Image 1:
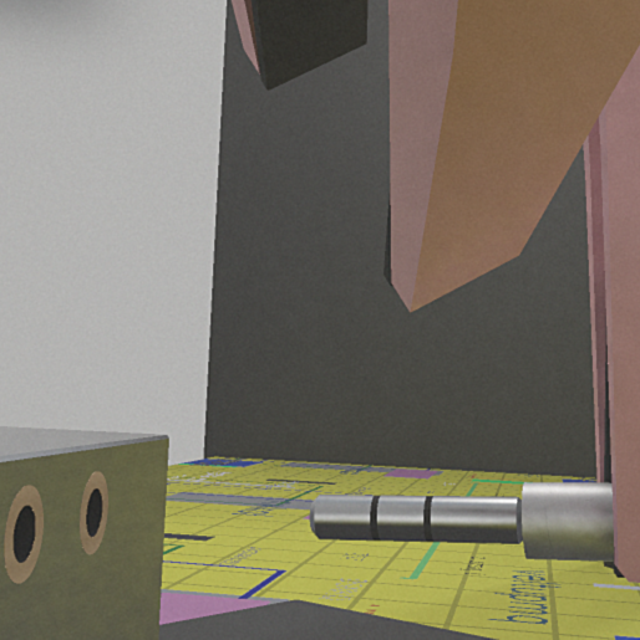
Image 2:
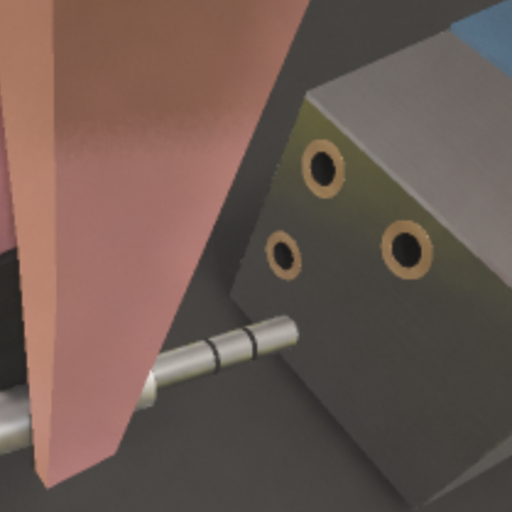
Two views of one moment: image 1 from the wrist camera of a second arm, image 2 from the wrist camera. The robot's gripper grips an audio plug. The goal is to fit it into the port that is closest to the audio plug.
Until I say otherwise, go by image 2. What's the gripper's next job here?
Tilt the audio plug's back end 8° down in the image, pivoting on its tip. Shift the audio plug 4 mm up in the image and 3 mm farther from the camera. Then push it straight in.
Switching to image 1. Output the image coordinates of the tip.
(313, 516)
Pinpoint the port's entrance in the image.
(94, 512)
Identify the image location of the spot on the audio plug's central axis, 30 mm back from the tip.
(525, 520)
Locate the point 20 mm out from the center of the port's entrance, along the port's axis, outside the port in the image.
(229, 521)
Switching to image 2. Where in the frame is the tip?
(290, 331)
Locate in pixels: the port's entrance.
(406, 250)
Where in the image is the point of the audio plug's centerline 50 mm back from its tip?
(36, 411)
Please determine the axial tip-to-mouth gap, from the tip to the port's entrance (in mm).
31 mm
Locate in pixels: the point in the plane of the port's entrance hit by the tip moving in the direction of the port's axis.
(424, 263)
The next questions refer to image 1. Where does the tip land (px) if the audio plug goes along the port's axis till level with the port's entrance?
(104, 504)
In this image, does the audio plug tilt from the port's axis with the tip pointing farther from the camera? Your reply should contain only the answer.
yes
